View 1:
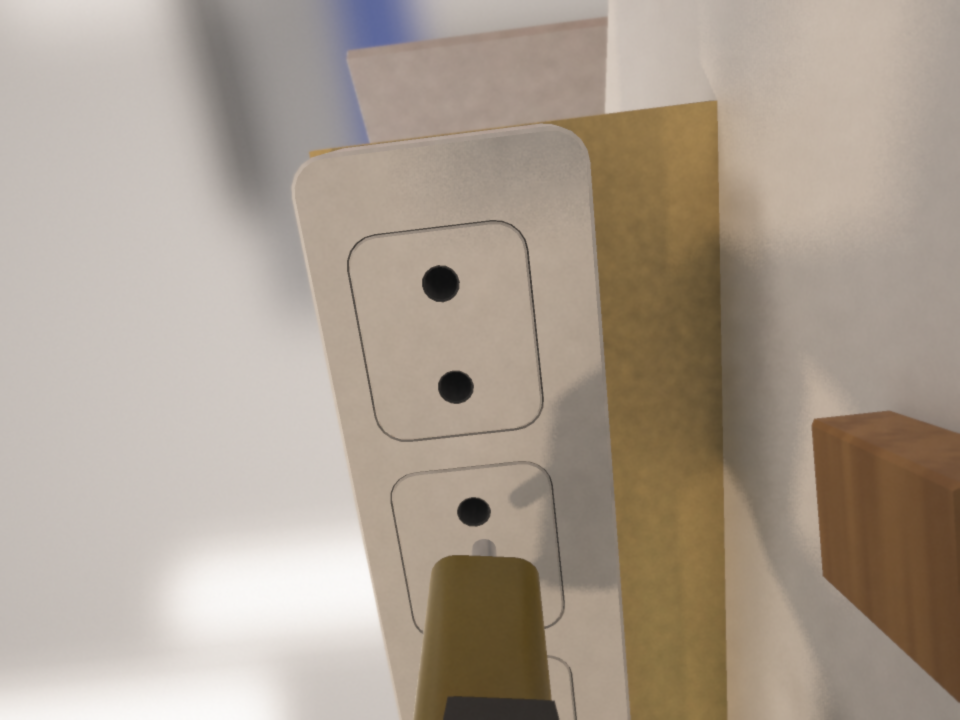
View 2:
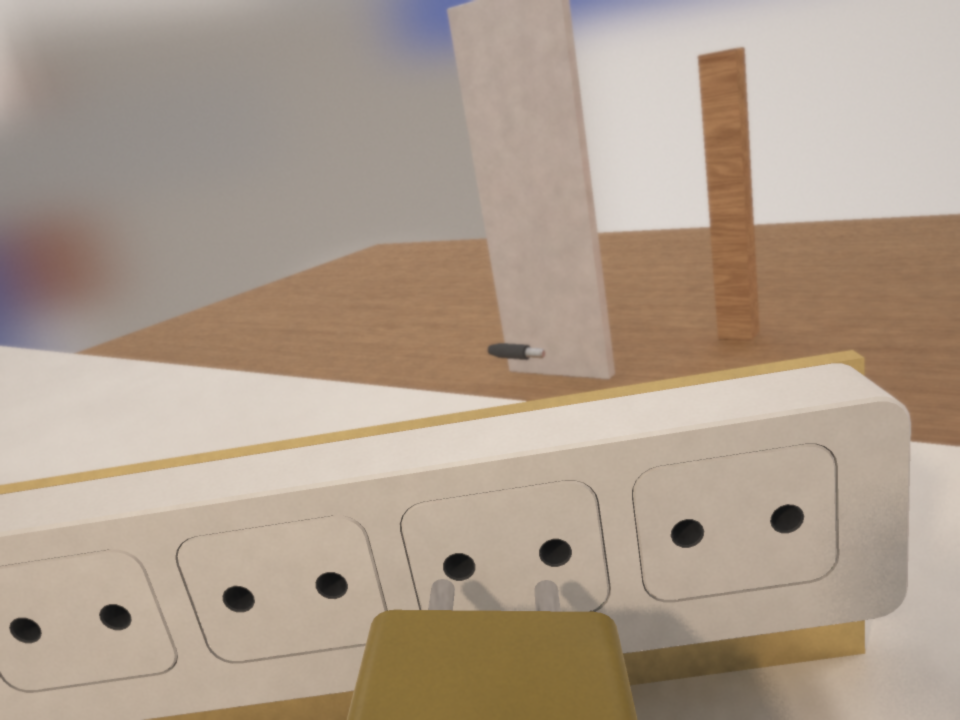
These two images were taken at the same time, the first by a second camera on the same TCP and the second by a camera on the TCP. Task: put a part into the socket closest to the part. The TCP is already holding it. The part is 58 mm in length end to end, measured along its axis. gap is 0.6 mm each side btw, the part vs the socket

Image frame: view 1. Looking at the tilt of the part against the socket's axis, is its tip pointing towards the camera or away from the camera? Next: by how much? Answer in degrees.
Towards, 1 degree

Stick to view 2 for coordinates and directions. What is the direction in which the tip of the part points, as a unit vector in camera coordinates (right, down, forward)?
[0.02, -0.33, 0.94]

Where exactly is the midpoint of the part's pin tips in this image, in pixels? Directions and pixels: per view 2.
[494, 587]

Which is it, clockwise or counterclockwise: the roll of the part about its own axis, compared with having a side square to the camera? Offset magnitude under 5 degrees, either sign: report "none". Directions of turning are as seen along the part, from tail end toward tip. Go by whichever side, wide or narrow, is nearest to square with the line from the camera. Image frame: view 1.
none

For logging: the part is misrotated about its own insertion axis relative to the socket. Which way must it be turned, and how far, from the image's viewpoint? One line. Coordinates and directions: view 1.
counterclockwise 10 degrees

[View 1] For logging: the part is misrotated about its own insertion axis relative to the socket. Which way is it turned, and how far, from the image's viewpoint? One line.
clockwise 10 degrees

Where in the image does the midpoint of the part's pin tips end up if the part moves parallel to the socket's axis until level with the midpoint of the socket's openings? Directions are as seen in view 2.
[494, 562]

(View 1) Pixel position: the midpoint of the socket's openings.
[480, 554]

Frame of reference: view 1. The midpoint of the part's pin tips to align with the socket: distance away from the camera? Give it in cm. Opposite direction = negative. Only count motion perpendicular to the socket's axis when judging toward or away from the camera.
-0.25

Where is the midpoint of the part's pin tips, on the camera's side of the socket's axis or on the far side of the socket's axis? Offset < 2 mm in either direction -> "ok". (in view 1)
Far side

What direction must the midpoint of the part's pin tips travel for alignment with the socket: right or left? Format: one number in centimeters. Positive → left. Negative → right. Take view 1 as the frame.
0.04

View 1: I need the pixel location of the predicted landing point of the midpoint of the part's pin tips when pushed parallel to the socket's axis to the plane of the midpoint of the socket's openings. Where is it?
[482, 565]

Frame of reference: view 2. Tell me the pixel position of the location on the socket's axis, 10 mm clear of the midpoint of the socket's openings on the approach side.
[508, 592]

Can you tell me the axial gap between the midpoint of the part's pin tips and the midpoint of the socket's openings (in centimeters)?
0.80 cm

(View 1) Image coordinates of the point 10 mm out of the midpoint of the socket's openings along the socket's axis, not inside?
[479, 586]

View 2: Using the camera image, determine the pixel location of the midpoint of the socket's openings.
[507, 559]

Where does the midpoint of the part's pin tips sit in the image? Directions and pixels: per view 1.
[481, 591]

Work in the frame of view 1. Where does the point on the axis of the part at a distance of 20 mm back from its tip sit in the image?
[480, 672]

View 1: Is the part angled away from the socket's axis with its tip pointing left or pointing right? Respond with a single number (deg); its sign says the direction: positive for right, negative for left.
0
